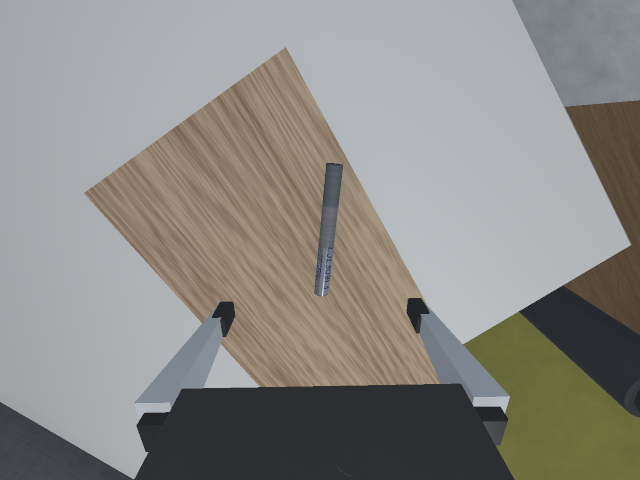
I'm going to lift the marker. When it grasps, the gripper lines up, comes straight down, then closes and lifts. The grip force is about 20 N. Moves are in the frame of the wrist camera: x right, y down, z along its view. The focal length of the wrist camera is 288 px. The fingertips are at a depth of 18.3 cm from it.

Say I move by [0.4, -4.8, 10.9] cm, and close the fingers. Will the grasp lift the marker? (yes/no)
no

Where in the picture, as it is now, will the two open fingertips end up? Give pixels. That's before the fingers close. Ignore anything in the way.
[270, 235] and [378, 233]
